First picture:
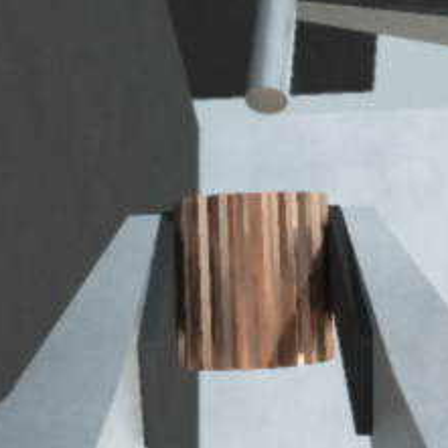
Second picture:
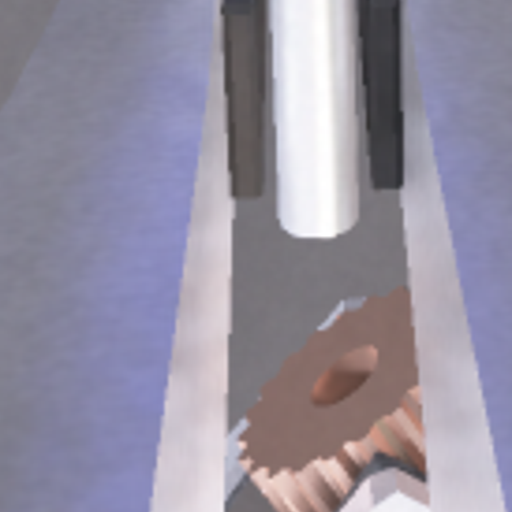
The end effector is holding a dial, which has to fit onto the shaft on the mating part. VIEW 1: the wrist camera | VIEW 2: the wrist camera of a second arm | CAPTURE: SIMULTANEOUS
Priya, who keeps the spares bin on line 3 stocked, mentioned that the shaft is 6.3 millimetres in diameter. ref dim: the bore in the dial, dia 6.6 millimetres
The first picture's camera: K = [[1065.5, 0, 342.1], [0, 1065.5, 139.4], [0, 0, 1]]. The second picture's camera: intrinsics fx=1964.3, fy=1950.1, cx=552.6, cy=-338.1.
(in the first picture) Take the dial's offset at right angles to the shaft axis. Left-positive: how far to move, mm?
-0.8 mm
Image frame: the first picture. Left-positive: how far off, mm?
0.8 mm
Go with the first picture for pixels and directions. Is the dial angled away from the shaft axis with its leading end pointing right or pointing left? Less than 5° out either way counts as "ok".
Left
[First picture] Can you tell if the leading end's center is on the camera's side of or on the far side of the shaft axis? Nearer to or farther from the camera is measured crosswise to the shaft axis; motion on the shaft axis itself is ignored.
Far side
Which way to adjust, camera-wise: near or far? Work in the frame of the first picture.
Near.
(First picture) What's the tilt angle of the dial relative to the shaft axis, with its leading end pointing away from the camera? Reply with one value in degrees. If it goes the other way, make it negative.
-31
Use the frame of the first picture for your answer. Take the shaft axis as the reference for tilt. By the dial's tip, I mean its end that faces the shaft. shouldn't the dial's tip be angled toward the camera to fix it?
no
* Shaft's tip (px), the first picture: (266, 100)
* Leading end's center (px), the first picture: (250, 197)
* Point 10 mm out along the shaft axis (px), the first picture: (260, 156)
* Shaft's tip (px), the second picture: (319, 216)
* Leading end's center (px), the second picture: (344, 376)
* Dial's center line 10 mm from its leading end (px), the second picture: (409, 464)
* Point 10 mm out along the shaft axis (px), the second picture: (322, 324)
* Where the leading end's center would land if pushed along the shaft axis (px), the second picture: (339, 208)
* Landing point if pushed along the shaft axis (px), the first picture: (260, 107)
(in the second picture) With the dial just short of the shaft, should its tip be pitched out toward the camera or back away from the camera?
Out toward the camera
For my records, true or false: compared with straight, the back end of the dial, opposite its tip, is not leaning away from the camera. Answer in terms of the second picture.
True
